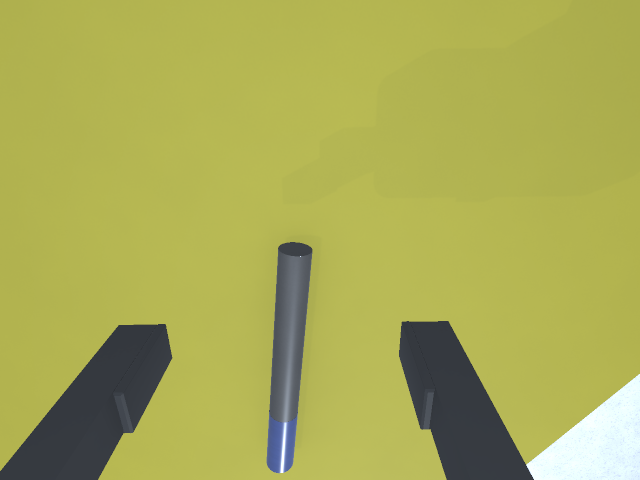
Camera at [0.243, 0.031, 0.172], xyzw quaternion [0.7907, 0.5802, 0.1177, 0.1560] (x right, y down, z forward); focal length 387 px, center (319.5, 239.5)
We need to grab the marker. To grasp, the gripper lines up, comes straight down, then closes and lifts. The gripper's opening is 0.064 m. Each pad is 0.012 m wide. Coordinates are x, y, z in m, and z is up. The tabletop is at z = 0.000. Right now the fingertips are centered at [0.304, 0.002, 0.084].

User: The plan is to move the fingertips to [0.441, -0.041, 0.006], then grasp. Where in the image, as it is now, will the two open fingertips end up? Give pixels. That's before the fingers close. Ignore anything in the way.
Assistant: [249, 457] and [354, 455]

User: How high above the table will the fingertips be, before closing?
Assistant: 0.006 m

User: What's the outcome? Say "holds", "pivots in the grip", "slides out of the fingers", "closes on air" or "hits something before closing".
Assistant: holds
